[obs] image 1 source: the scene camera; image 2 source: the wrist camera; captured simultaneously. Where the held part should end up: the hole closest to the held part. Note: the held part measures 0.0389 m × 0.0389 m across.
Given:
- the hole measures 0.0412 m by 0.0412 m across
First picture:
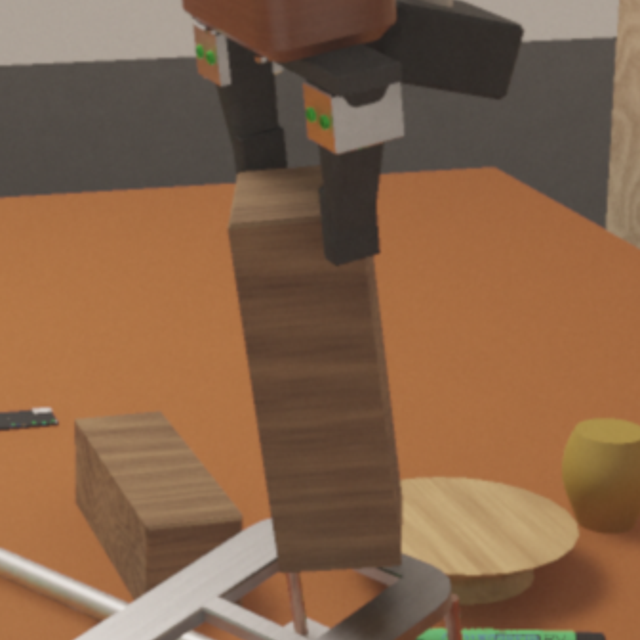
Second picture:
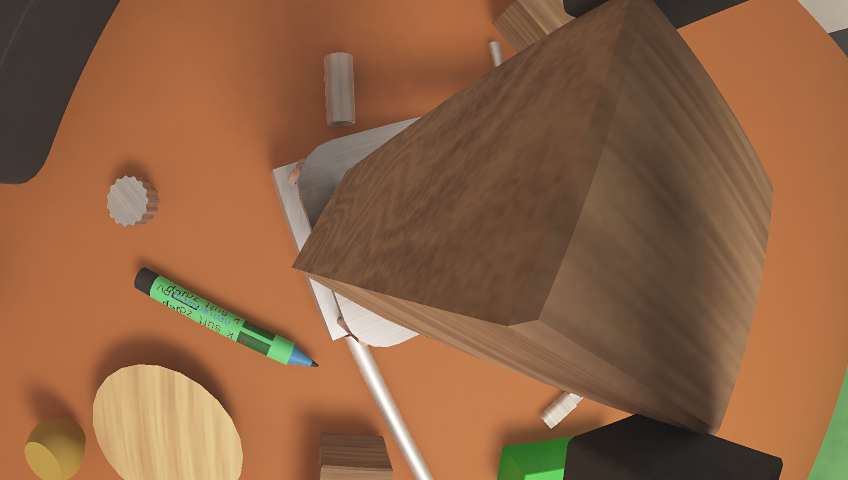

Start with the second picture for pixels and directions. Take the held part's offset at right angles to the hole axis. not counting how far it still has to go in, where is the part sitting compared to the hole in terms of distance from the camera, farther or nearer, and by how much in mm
nearer, 16.1 mm
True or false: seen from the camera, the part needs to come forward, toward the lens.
False
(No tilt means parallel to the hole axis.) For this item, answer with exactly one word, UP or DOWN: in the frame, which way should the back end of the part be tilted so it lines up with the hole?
DOWN
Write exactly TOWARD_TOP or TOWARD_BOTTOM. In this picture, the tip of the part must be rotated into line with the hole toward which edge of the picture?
TOWARD_TOP
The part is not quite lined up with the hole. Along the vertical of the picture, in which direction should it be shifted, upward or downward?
Upward
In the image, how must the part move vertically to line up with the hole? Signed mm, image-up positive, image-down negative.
+5.3 mm
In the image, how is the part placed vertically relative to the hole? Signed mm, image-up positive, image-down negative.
-5.3 mm
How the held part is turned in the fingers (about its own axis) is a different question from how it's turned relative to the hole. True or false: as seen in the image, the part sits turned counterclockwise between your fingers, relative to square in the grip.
False
